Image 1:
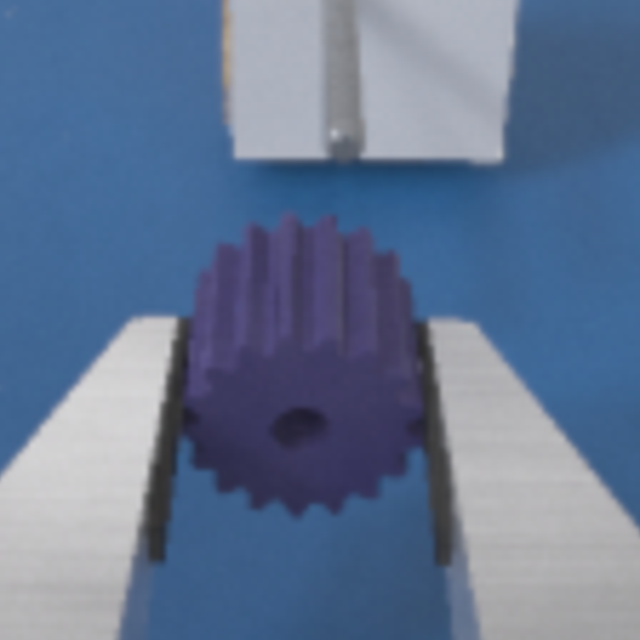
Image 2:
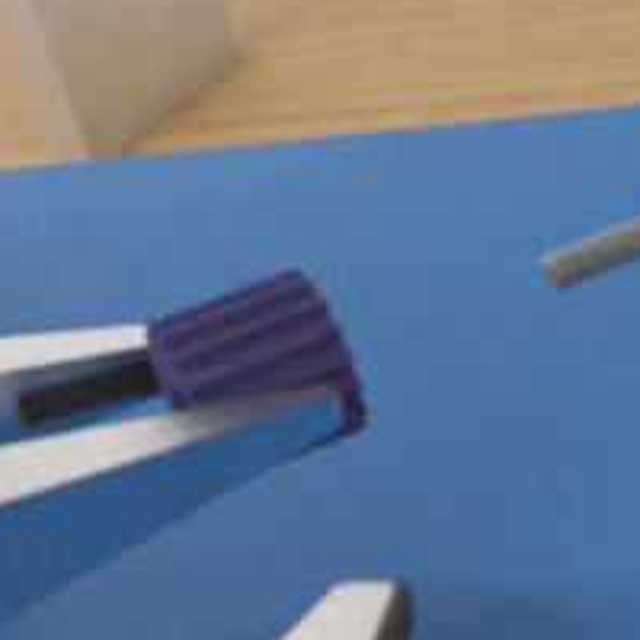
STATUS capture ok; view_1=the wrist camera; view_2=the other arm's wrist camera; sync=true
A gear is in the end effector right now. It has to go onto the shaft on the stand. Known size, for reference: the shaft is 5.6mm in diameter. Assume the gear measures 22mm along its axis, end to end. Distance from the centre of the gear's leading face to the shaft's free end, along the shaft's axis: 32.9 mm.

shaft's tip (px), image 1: (344, 149)
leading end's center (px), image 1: (303, 302)
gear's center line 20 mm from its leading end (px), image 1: (302, 420)
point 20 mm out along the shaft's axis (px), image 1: (348, 235)
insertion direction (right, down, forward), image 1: [0.00, -0.59, 0.81]
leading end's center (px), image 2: (328, 349)
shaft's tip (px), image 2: (548, 275)
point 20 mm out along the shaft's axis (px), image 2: (424, 324)
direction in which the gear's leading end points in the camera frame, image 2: [0.84, -0.40, 0.37]
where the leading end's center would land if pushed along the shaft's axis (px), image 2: (532, 268)
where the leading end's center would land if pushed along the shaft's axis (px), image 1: (303, 152)
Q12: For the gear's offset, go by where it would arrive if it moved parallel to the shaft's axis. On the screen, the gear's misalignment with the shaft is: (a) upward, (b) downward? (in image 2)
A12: (a) upward
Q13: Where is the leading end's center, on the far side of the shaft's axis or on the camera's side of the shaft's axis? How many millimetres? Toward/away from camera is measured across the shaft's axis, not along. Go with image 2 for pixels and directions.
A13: far side, 5.1 mm
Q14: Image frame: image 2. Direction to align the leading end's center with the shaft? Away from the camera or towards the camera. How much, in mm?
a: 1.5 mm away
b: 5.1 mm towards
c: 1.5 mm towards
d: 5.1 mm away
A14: b
